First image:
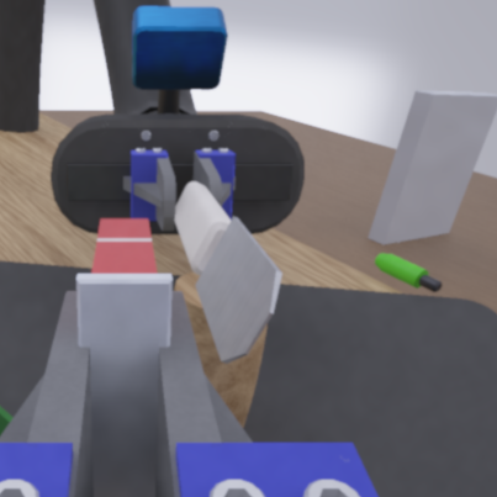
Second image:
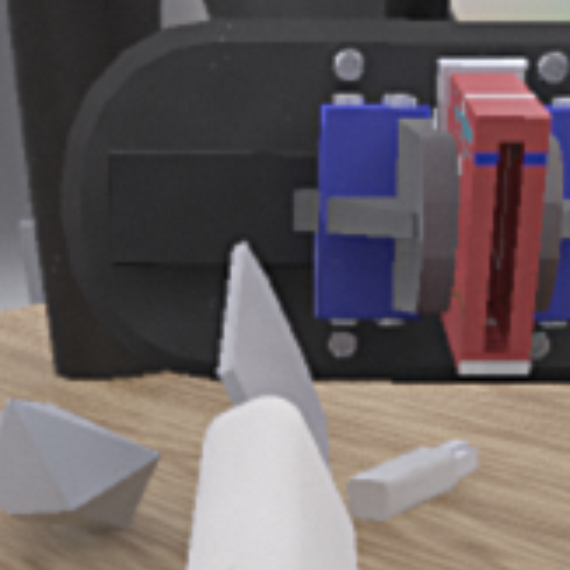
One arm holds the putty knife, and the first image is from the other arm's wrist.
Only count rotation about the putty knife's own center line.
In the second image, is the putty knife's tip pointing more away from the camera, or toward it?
away

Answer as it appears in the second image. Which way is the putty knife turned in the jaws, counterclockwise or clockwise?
counterclockwise

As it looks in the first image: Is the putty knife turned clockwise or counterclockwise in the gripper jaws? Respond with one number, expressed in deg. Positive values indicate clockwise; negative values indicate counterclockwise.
25
